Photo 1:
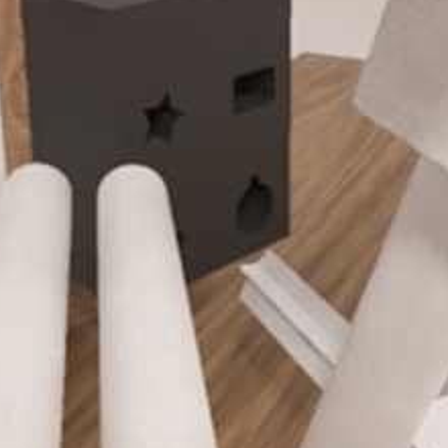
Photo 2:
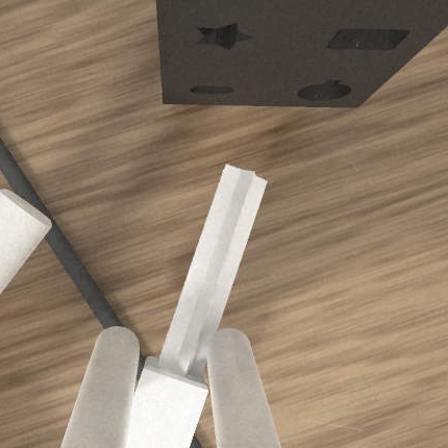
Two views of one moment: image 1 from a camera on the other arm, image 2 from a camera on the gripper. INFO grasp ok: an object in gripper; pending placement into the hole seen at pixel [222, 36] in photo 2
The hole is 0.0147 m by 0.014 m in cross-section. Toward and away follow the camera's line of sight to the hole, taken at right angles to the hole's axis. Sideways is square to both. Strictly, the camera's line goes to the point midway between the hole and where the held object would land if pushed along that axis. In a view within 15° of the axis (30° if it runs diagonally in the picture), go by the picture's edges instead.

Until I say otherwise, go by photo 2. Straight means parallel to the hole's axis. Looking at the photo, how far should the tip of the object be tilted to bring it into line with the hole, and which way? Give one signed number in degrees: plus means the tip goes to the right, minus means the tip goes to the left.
-18°

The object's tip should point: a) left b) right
a

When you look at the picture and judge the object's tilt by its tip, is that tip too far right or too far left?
The tip is too far right.

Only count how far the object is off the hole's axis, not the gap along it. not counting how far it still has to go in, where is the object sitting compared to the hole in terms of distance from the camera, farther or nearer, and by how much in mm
farther, 39 mm

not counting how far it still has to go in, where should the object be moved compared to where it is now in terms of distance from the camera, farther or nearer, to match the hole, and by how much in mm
nearer, 39 mm

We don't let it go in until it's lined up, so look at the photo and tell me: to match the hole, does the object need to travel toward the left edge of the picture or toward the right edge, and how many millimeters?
Toward the left edge, 6 mm

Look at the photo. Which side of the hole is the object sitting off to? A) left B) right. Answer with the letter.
B

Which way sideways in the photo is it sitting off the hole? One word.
right
